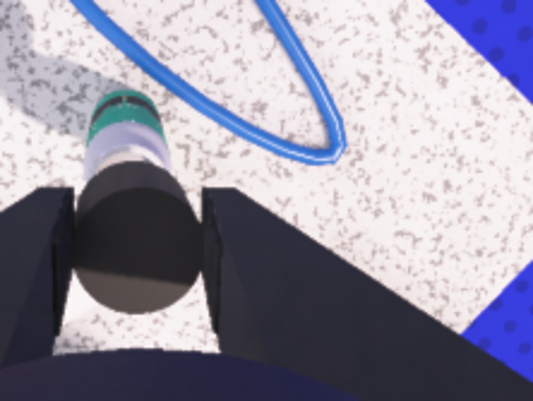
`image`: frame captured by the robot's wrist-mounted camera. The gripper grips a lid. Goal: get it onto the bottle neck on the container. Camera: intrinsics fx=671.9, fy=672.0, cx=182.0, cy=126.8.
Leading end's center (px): (132, 216)
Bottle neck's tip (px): (128, 184)
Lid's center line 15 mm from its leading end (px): (137, 238)
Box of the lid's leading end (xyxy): [74, 160, 189, 270]
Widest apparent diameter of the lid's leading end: 116 px
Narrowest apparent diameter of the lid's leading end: 109 px
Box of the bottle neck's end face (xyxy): [88, 146, 166, 220]
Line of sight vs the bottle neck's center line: 18 deg
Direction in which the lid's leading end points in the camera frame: [-0.13, -0.19, 0.97]
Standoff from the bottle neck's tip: 32 mm
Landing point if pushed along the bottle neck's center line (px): (130, 175)
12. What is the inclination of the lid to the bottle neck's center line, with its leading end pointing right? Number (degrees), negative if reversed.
-3
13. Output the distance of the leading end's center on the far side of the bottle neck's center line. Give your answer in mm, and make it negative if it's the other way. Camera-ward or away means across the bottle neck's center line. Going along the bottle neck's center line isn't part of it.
-3
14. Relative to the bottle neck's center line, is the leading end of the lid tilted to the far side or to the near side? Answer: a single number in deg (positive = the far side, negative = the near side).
2
